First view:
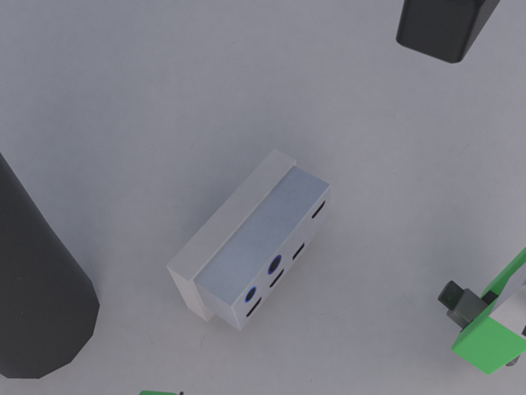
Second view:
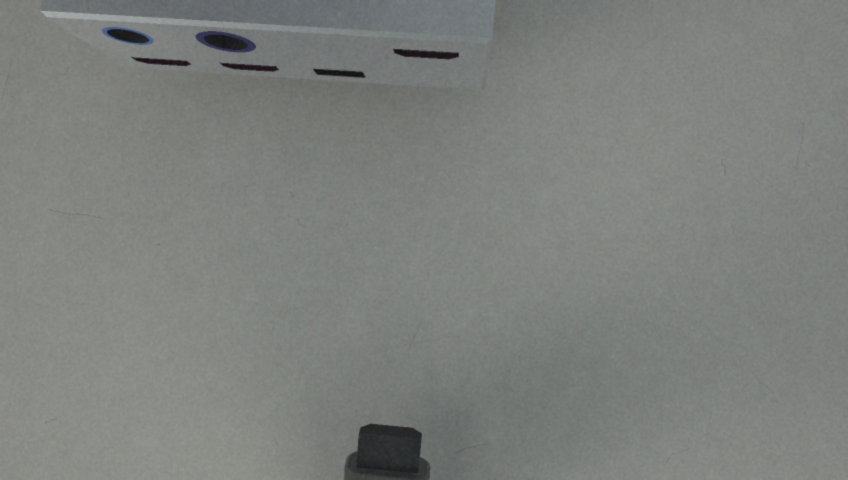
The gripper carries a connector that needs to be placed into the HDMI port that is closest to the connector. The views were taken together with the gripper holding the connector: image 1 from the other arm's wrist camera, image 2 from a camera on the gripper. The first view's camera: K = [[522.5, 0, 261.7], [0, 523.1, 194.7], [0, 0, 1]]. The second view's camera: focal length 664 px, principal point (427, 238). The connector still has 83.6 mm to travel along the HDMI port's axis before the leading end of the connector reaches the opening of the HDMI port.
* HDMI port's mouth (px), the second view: (426, 54)
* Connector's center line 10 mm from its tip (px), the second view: (387, 468)
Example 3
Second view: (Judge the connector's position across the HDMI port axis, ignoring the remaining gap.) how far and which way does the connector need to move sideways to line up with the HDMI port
1.2 mm right
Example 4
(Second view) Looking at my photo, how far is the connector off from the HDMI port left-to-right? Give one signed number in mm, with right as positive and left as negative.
-1.2 mm
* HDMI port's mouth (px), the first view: (318, 210)
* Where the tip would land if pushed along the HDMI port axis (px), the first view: (317, 219)
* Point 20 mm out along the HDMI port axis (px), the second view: (419, 144)
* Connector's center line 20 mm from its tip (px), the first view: (472, 314)
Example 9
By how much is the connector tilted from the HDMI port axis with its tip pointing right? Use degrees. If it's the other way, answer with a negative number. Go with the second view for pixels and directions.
0
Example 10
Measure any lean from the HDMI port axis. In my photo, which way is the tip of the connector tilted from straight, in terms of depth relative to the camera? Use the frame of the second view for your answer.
Toward the camera
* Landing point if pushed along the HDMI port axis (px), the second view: (420, 65)
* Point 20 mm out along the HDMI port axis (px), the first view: (346, 225)
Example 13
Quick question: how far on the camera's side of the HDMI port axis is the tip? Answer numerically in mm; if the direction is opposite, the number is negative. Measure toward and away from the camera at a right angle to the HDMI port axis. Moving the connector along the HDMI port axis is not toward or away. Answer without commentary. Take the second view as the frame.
-8.0
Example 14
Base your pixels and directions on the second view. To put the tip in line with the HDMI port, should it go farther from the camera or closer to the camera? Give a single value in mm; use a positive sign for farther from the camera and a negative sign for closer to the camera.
-8.0
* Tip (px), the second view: (391, 430)
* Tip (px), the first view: (443, 290)
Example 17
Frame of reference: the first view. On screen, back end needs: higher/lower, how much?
Higher, 12°
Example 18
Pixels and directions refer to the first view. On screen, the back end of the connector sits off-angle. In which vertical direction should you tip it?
Up
